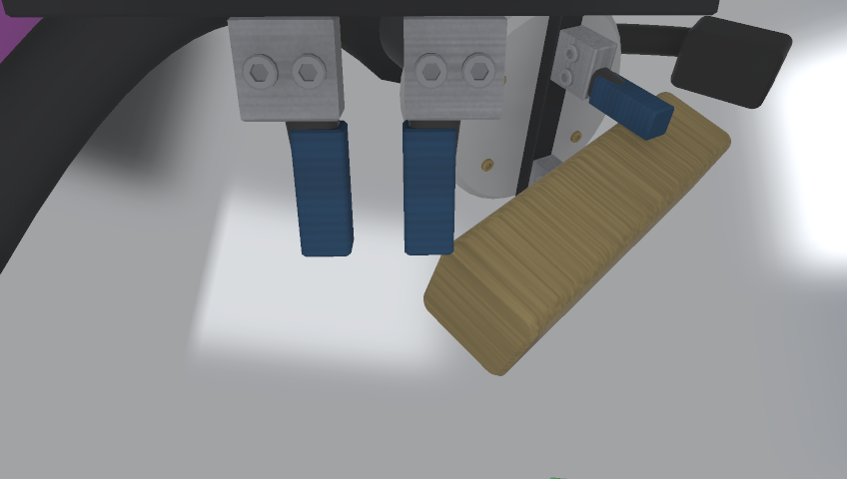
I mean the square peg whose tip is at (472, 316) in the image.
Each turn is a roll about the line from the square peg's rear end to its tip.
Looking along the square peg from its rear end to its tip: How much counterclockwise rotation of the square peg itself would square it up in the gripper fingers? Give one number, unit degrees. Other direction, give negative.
-15
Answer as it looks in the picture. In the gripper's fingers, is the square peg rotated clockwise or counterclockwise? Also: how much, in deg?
15° clockwise
